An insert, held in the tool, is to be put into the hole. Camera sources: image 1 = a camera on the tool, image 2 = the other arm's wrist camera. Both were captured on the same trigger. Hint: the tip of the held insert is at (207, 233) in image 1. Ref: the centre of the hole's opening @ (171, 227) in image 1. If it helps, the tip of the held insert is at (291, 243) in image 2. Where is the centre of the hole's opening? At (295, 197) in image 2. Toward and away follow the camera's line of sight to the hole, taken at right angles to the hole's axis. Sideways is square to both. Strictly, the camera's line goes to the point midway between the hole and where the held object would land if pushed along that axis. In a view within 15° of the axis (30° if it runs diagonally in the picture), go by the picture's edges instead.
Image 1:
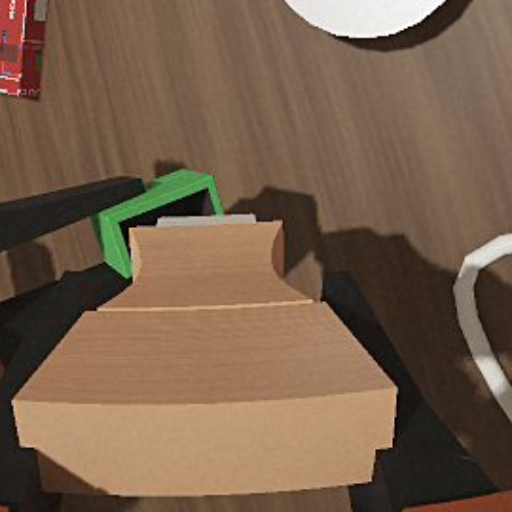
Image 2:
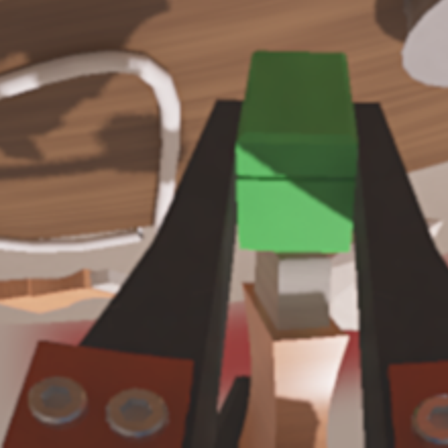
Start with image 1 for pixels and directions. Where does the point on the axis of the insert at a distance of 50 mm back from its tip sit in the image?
(206, 318)
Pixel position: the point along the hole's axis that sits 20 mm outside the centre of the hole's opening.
(200, 240)
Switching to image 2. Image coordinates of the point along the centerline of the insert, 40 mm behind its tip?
(286, 409)
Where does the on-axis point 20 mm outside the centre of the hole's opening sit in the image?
(293, 272)
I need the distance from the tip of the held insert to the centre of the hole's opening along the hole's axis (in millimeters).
15 mm
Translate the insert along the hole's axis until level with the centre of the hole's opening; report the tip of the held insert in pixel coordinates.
(292, 185)
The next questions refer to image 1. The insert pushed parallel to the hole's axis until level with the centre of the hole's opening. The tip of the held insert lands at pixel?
(184, 224)
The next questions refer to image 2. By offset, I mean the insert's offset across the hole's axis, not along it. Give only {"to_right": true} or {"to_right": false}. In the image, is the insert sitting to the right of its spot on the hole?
{"to_right": false}
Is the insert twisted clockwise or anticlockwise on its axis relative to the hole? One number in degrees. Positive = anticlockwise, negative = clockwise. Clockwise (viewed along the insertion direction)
-14
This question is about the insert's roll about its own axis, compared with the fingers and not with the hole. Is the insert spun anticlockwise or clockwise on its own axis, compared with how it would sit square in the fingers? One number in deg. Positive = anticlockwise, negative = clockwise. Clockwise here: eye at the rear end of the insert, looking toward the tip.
3
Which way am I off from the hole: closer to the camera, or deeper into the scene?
Deeper into the scene.
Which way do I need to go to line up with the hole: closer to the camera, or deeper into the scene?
Closer to the camera.
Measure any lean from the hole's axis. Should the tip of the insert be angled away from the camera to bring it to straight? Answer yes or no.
no
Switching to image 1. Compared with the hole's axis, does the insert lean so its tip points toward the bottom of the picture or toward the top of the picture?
Up
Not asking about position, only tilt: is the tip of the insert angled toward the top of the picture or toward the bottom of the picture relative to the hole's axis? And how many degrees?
Up, 17°
